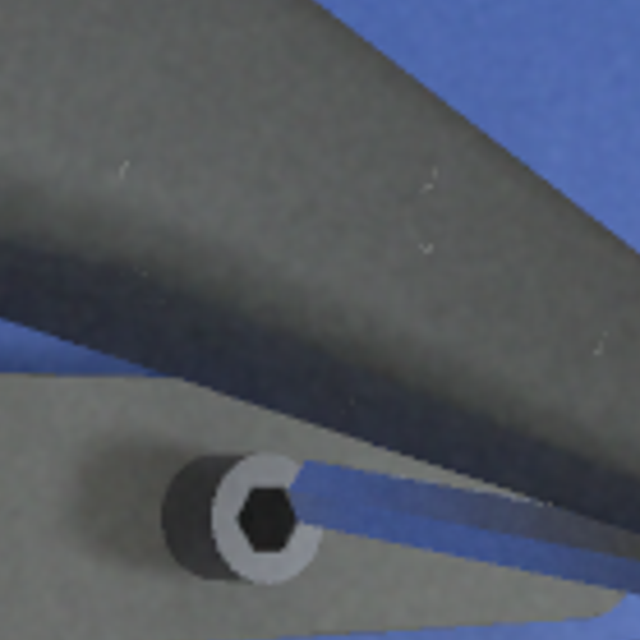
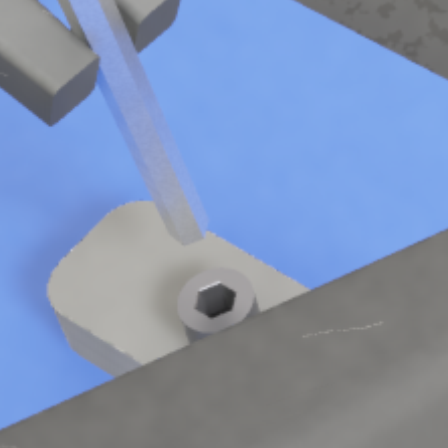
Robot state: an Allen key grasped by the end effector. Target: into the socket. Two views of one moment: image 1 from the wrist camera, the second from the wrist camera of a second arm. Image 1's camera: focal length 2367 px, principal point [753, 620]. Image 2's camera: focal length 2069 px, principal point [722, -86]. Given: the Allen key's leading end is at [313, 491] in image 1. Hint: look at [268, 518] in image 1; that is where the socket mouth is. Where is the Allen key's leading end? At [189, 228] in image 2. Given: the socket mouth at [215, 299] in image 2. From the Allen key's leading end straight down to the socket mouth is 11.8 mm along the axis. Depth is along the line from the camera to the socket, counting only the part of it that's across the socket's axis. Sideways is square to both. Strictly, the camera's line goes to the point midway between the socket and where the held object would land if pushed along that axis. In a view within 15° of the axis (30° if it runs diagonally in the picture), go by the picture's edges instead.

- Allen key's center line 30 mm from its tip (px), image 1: [604, 549]
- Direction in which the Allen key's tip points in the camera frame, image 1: [-0.77, -0.16, 0.61]
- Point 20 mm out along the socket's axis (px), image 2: [188, 218]
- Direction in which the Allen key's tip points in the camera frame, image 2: [-0.03, 0.54, 0.84]
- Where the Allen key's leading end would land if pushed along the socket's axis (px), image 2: [205, 275]
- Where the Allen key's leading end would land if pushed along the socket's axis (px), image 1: [227, 491]
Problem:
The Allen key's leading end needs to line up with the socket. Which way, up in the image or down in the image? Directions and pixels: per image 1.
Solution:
Down
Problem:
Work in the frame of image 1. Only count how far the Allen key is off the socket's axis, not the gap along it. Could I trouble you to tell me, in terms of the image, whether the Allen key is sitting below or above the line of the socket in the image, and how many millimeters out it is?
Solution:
Above, 2.1 mm
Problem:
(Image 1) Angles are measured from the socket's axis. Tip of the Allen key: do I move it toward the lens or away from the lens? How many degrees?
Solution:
Away from the lens, 6°
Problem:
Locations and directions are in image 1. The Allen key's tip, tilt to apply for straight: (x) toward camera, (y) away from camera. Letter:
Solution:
y
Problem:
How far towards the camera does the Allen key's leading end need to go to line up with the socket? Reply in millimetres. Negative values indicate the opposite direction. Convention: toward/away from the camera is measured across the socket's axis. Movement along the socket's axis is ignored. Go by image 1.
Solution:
-3.8
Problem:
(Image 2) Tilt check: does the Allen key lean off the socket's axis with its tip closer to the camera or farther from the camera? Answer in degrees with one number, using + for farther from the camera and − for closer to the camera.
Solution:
9
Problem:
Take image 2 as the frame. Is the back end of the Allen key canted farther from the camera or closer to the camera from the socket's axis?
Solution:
Closer
